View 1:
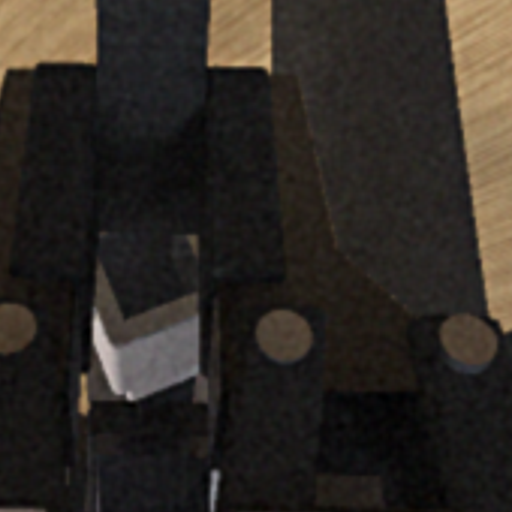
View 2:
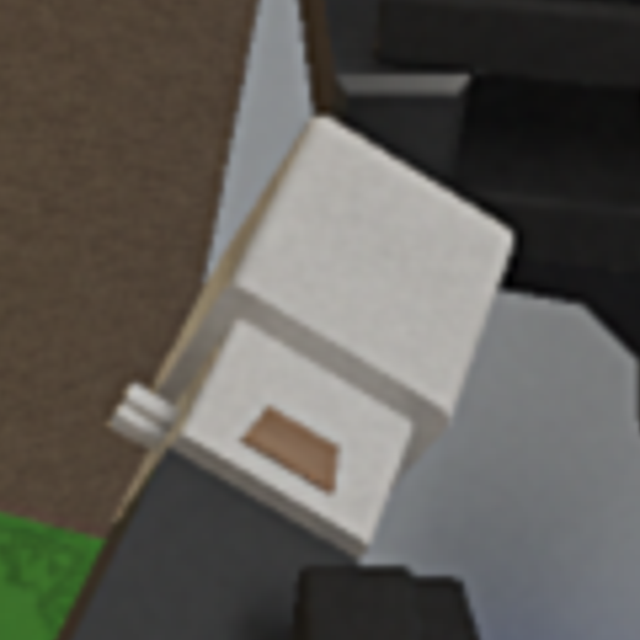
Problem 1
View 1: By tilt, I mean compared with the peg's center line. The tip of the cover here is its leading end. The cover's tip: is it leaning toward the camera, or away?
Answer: toward
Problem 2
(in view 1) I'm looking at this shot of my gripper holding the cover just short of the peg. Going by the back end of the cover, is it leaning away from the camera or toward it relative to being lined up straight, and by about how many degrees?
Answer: Away from the camera, 20°
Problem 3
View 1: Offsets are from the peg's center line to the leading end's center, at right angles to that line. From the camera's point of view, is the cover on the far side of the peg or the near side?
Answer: The far side
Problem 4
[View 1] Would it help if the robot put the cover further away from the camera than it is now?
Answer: No
